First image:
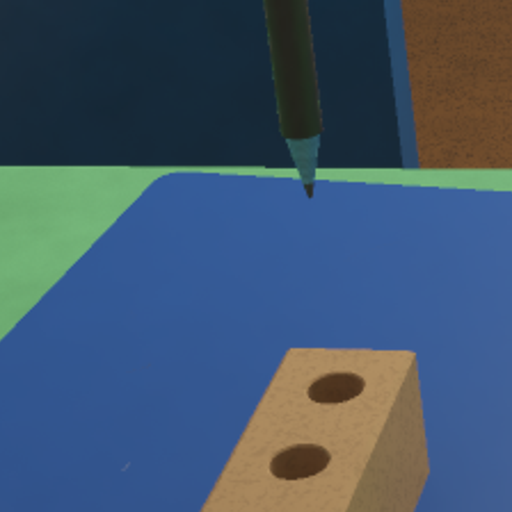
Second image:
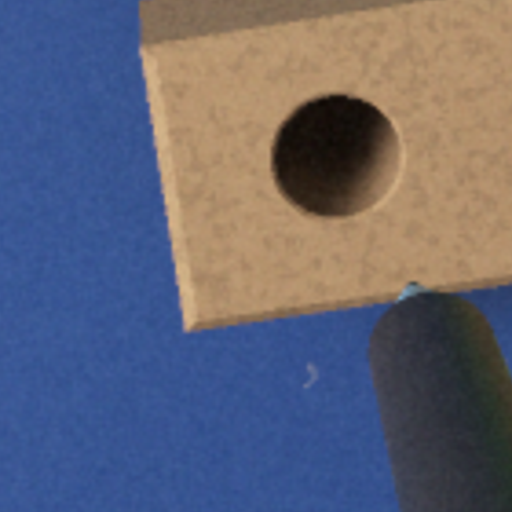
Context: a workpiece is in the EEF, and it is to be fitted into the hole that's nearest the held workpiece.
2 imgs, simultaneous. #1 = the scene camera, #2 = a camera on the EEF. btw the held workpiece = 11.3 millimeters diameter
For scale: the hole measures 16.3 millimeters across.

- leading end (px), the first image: (310, 197)
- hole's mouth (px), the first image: (334, 387)
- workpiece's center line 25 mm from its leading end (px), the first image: (299, 113)
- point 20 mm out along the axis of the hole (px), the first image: (326, 327)
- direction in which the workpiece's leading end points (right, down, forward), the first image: [0.05, 0.92, 0.40]
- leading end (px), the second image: (412, 286)
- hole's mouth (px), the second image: (338, 158)
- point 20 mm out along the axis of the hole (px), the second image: (354, 195)
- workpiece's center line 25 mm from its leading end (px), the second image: (438, 371)
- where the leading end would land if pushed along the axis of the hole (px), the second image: (347, 149)
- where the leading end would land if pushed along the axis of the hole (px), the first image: (336, 390)
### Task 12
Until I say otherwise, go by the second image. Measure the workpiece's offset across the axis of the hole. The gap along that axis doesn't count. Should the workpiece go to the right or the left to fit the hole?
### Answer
It should go to the left.
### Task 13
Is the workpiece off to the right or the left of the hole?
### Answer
It's off to the right.
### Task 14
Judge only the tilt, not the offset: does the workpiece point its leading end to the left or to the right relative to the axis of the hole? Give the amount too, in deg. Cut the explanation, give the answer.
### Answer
3° right
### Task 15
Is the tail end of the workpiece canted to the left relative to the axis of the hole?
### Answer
yes
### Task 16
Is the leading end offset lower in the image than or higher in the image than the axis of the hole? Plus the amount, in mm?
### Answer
1.1 mm higher
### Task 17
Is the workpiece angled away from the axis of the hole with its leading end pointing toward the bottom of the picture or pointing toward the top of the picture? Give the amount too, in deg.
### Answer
1° up
